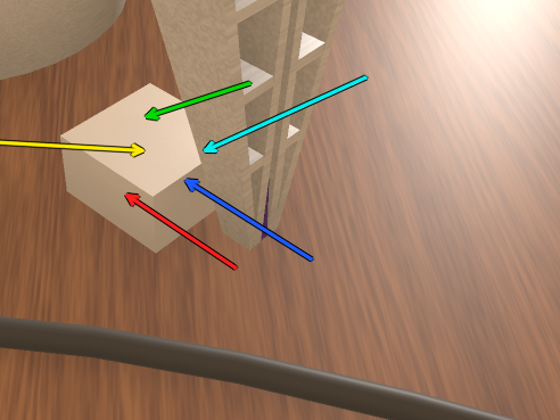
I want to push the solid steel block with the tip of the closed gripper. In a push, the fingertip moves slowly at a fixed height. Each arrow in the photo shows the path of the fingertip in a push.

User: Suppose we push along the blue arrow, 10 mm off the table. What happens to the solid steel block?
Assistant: It slides along with almost no turn.
